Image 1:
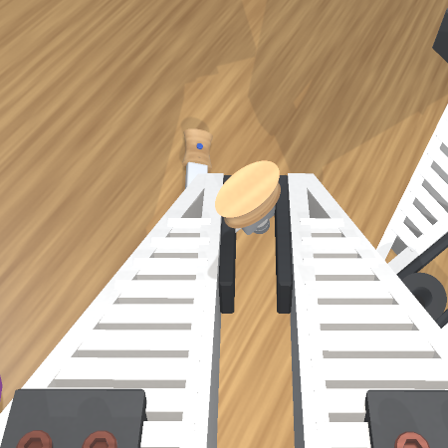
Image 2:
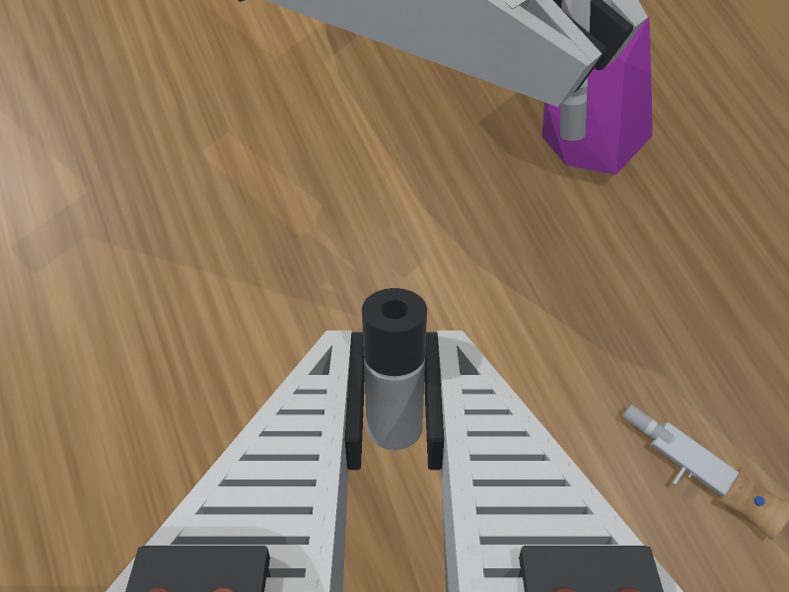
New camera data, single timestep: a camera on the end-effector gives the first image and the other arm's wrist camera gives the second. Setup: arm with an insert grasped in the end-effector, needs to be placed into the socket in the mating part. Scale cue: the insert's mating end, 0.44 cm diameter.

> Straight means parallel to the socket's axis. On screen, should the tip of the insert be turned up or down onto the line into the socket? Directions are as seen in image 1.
down
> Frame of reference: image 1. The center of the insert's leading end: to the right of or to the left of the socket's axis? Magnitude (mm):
36.8 mm left
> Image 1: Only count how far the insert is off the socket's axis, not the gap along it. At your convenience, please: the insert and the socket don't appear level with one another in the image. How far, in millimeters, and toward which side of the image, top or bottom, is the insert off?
Toward the top, 12.2 mm
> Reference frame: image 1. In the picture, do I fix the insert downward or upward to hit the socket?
Fix it downward in the picture.
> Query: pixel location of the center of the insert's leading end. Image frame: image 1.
(259, 223)
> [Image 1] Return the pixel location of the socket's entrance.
(421, 297)
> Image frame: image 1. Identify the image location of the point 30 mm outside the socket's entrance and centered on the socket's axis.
(446, 271)
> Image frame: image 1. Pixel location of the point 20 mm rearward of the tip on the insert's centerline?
(255, 211)
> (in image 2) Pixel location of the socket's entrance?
(394, 309)
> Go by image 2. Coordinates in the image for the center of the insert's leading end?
(572, 135)
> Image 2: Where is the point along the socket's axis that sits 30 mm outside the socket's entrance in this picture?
(394, 161)
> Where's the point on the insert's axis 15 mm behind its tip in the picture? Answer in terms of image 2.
(574, 52)
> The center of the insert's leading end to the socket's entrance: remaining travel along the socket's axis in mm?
22.8 mm
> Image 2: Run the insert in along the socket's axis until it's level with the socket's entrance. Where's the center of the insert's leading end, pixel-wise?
(554, 238)
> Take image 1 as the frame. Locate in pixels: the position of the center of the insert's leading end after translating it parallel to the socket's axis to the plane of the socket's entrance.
(264, 248)
